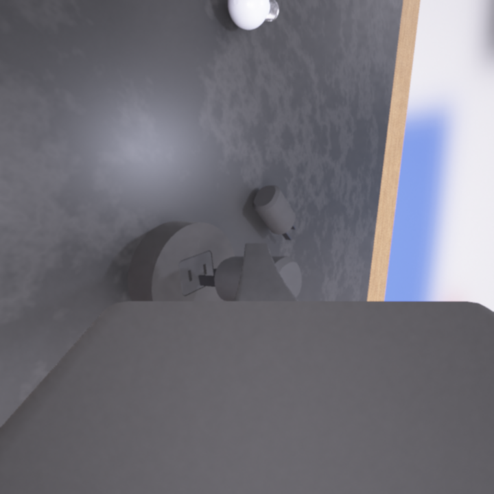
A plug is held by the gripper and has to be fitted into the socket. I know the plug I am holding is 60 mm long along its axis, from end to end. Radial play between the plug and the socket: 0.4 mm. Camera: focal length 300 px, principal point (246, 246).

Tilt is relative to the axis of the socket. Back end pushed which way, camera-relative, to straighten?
Away from the camera.
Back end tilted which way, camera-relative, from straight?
Toward the camera.
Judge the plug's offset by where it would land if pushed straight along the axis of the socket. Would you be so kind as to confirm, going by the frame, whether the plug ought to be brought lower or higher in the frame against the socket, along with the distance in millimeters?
Higher, 1 mm
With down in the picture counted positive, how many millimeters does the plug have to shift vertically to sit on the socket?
-1 mm
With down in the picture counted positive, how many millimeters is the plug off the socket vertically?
1 mm
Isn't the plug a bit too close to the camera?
No
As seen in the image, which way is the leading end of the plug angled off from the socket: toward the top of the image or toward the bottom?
bottom
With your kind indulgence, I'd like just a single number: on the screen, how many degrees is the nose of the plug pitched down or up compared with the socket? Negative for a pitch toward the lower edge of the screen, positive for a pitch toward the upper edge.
-6°
